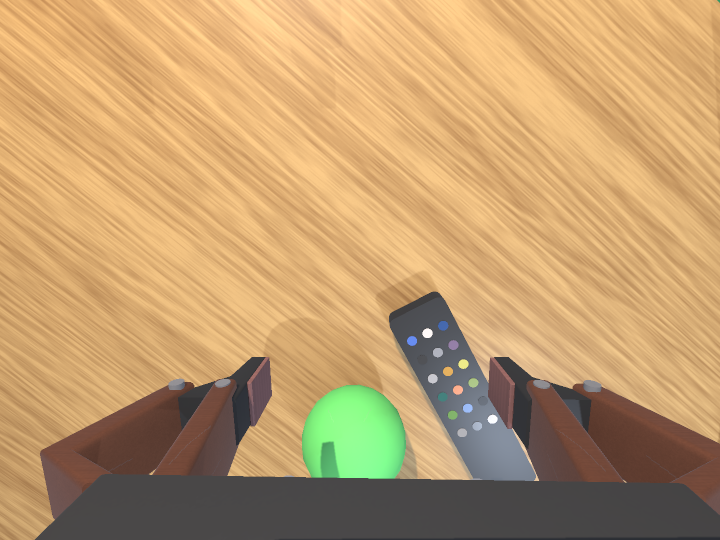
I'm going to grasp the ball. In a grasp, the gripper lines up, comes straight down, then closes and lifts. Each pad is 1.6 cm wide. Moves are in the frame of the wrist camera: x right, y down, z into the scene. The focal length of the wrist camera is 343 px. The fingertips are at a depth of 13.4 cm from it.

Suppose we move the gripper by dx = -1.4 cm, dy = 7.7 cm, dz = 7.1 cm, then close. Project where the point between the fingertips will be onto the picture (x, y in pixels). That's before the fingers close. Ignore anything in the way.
[348, 467]

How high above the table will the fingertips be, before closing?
6.5 cm

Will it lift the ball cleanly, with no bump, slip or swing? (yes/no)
no

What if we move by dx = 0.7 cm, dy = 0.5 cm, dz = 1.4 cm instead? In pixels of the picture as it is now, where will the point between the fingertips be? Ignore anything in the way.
[392, 377]

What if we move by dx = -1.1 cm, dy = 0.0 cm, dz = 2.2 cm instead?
[351, 361]
